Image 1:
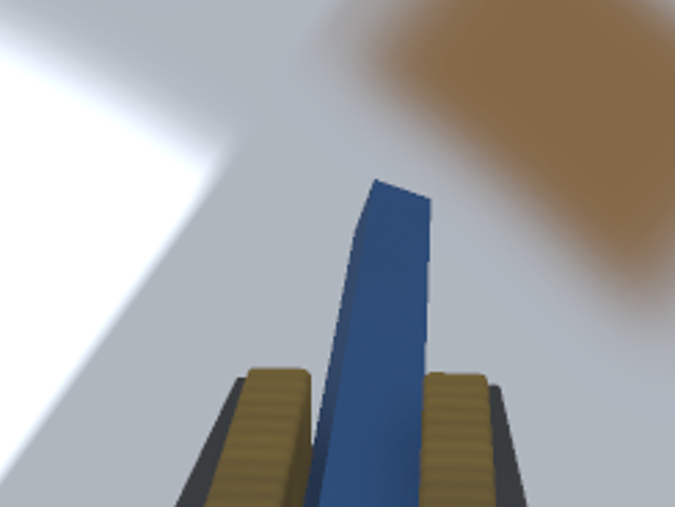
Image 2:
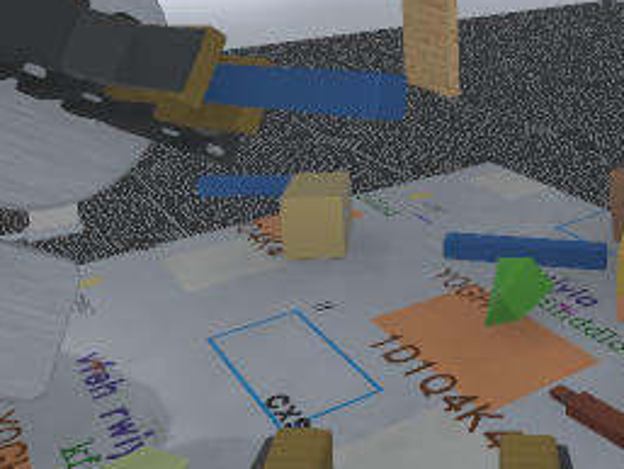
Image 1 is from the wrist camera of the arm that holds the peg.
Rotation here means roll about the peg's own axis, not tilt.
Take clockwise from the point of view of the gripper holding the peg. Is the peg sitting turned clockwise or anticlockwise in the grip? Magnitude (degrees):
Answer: 19 deg clockwise
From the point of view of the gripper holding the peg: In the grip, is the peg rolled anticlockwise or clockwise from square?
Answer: clockwise
